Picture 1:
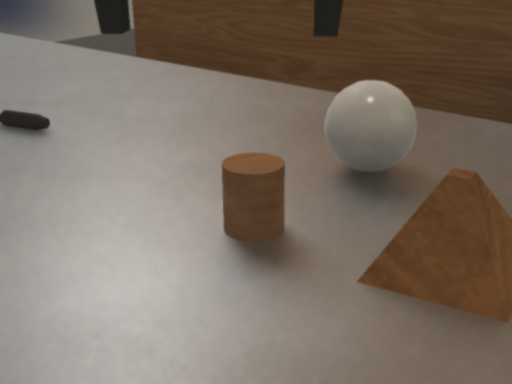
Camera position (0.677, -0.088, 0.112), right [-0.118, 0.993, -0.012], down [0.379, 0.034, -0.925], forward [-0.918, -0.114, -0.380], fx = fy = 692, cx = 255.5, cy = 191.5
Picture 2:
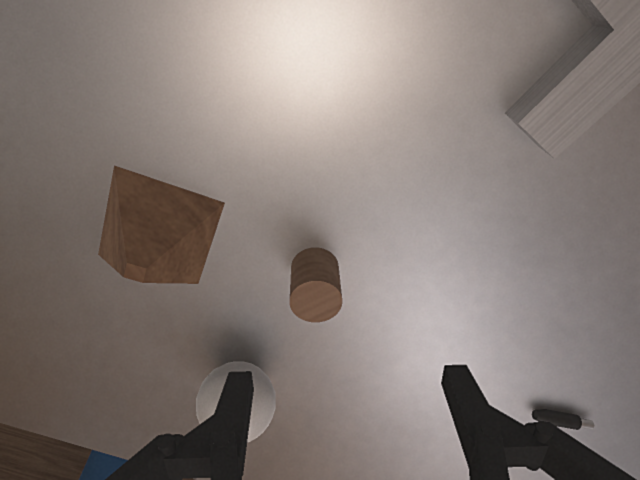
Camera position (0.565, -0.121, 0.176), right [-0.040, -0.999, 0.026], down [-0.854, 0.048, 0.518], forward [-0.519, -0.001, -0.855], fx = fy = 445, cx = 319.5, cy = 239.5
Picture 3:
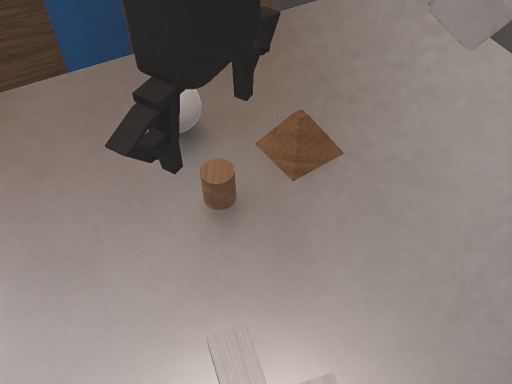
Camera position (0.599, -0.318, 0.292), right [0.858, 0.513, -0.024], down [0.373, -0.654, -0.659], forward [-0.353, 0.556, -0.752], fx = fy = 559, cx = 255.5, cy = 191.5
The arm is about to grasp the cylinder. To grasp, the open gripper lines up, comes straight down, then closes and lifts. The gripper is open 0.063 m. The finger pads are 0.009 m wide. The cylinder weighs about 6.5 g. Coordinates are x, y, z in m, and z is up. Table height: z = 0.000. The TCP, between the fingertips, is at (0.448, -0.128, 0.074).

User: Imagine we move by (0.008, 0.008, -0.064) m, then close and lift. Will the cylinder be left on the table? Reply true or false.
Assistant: true

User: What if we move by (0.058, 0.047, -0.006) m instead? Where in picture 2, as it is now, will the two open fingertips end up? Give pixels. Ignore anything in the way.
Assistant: (60, 227) and (290, 221)

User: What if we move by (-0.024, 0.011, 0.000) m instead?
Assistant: (230, 428) and (405, 423)

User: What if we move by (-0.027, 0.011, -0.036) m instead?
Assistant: (243, 359) and (389, 354)

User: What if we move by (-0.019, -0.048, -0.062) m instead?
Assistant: (372, 300) and (505, 296)

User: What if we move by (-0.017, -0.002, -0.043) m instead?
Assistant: (272, 329) and (416, 324)

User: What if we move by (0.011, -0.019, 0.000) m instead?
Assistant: (309, 354) and (507, 347)

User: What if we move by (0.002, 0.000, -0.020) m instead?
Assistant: (257, 335) and (428, 330)
